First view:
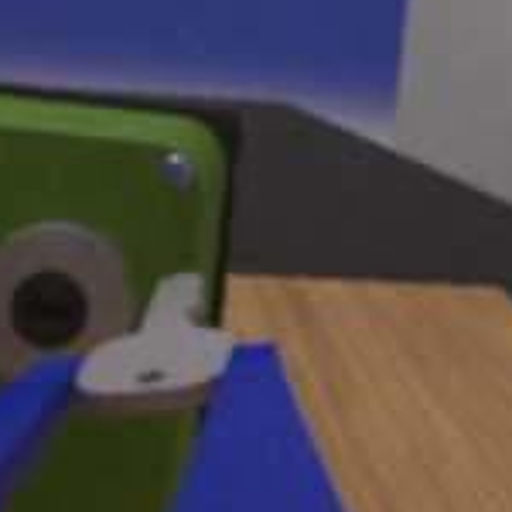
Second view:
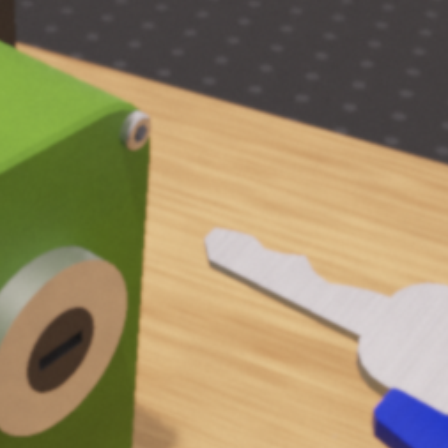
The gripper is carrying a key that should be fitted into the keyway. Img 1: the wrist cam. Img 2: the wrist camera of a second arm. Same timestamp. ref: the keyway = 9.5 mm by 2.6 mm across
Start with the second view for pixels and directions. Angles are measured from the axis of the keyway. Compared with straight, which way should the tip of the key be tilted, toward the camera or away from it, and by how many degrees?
Away from the camera, 4°
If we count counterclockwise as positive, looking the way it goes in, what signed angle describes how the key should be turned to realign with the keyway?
-11°
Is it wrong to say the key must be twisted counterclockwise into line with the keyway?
Yes
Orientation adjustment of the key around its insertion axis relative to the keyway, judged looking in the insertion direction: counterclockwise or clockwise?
clockwise
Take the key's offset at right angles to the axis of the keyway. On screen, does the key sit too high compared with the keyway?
Yes
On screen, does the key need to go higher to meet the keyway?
No
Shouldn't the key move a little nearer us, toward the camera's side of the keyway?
Yes
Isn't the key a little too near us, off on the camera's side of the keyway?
No
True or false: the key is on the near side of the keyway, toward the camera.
False
